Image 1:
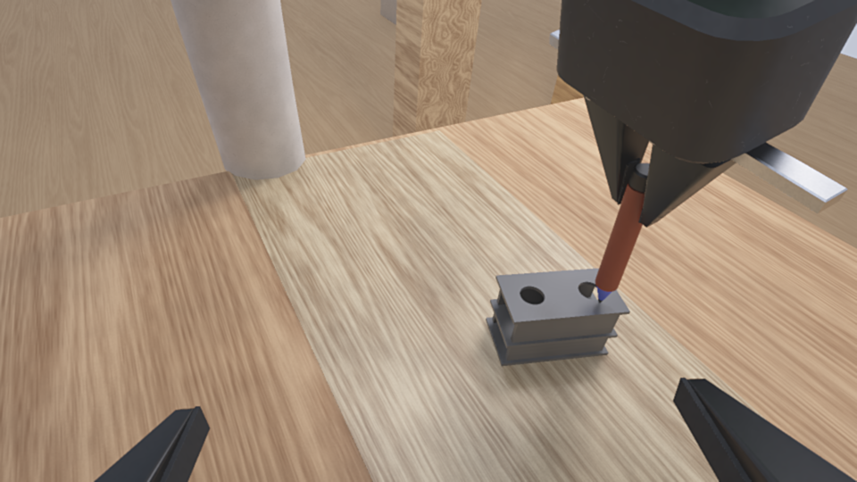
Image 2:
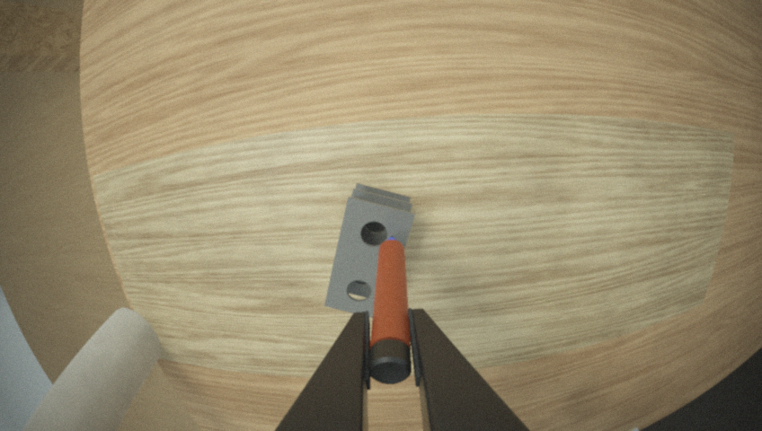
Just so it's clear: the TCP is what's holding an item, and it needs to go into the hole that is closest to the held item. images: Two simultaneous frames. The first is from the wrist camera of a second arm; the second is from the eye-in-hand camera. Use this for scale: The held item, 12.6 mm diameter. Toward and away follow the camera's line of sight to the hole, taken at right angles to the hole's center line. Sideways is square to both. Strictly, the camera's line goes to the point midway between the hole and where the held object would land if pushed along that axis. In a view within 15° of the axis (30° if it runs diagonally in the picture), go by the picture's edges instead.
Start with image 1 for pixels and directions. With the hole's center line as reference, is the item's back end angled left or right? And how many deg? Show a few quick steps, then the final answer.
Leading end at (599, 302)
50 mm back along its center line: (623, 238)
If it were straight, that would be at (629, 236)
The difference has a component of 5.4 px left
At about 2.11 px/mm, that's 5.4 / 2.11 = 2.6 mm
Its back end leans asin(2.6 / 50) = 3° that way, so its leading end points right
Answer: left, 3°
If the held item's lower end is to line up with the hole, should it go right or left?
left
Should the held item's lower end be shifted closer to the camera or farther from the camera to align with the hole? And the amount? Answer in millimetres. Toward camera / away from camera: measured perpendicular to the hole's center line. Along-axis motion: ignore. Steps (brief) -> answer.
Image 1: leading end at (599, 302), hole at (590, 290)
Image 2: leading end at (391, 236), hole at (373, 234)
Let g be the gap along the axis, d the offset away from image 1's camera, and s the offset to the right in image 1
s ≈ 7.1 mm
In image 1 it looks -4.3 mm out along the axis: 0.75 g + 0.66 d - 0.01 s = -4.3
In image 2 it looks -0.2 mm out along the axis: 0.35 g - 0.67 d - 0.65 s = -0.2
Solving: g = 0.1 mm, d = -6.5 mm
Answer: farther, 6.5 mm
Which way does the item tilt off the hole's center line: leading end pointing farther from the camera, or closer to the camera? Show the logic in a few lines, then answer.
If it were straight, the item would be seen about 48° from end-on
It's seen about 44° from end-on
Its back end leans 48 - 44 = 4° closer to the camera, so its leading end points farther from the camera
Answer: farther
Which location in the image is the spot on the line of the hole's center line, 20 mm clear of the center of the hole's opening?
(601, 266)
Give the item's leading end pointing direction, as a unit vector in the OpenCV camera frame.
[0.00, 0.74, 0.67]
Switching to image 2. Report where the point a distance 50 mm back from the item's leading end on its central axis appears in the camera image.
(391, 291)
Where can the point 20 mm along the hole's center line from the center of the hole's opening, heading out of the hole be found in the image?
(371, 248)
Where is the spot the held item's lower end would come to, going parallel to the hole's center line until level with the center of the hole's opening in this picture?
(391, 236)
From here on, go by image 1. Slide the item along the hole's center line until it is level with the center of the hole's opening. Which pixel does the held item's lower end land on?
(599, 302)
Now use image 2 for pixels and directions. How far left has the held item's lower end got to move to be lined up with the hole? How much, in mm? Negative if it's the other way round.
9.7
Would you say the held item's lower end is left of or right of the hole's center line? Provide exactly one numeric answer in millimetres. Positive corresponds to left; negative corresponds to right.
-9.7
